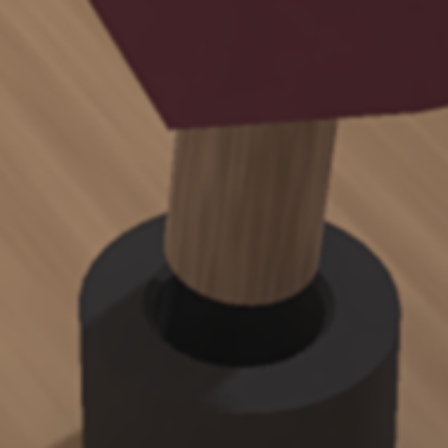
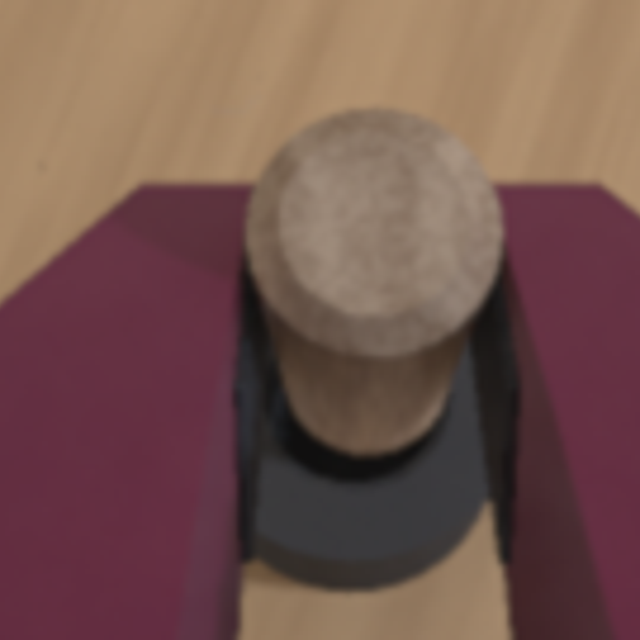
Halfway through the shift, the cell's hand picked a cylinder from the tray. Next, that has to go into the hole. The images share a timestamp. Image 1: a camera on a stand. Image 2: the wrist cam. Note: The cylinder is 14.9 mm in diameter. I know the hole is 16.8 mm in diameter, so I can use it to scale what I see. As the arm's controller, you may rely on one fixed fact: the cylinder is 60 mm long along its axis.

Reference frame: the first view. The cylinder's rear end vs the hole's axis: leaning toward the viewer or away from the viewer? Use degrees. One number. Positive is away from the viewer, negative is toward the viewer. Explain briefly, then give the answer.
If it were straight, the cylinder would be seen about 50° from end-on
It's seen about 46° from end-on
Its rear end leans 50 - 46 = 4° toward the viewer, so its leading end points away from the viewer
Answer: -4
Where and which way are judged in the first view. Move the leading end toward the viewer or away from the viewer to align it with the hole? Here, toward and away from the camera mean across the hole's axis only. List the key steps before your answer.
The first view: leading end at [240, 264], hole at [238, 303]
The second view: leading end at [366, 373], hole at [352, 394]
Let g be the gap along the axis, d the offset away from the first view's camera, and s the offset to the right in the first view
s ≈ 0.1 mm
In the first view it looks 3.8 mm out along the axis: 0.76 g + 0.65 d = 3.8
In the second view it looks 1.3 mm across the axis (right is positive): 0.74 d + 0.67 s = 1.3
Solving: g = 3.6 mm, d = 1.7 mm
Answer: Toward
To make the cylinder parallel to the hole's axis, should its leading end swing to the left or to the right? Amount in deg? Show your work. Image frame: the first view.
Leading end at [240, 264]
10 mm back along its center line: [248, 188]
If it were straight, that would be at [240, 183]
The difference has a component of 8.5 px to the right
At about 10.57 px/mm, that's 8.5 / 10.57 = 0.8 mm
Its rear end leans asin(0.8 / 10) = 5° that way, so its leading end points to the left
Answer: Right, 5 deg
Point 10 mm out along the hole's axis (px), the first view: [239, 223]
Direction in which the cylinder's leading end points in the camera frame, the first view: [-0.02, 0.81, 0.59]
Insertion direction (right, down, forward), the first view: [0.05, 0.86, 0.52]
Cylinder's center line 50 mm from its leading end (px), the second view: [372, 258]
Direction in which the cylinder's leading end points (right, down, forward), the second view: [0.01, 0.20, 0.98]
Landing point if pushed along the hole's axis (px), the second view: [366, 383]
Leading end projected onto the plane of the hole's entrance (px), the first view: [239, 292]
